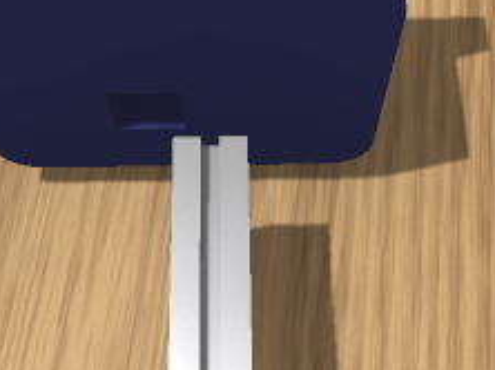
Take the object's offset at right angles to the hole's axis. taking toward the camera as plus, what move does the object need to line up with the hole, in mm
-8.0 mm
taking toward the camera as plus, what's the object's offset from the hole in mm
+8.0 mm
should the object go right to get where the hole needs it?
no
